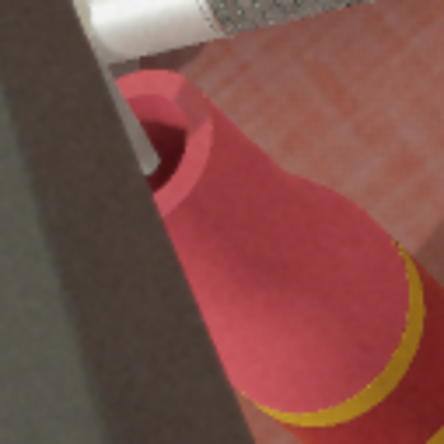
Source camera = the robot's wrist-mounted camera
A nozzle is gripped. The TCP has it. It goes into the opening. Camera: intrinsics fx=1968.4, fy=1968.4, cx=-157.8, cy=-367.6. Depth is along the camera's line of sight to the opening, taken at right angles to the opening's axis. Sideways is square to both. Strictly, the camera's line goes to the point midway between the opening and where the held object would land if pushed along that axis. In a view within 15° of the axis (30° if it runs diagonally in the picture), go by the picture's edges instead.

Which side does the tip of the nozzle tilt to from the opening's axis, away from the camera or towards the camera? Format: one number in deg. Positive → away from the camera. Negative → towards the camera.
-12.6
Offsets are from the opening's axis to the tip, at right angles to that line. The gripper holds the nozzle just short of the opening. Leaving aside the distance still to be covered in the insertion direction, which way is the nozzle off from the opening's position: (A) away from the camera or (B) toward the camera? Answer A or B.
B
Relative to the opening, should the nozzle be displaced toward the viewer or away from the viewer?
Away from the viewer
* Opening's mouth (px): (134, 148)
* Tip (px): (150, 164)
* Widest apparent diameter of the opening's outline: 120 px
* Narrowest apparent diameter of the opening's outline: 92 px
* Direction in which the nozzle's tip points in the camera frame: [0.67, 0.66, 0.33]
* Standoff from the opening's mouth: 0.4 mm
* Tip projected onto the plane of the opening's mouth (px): (152, 166)
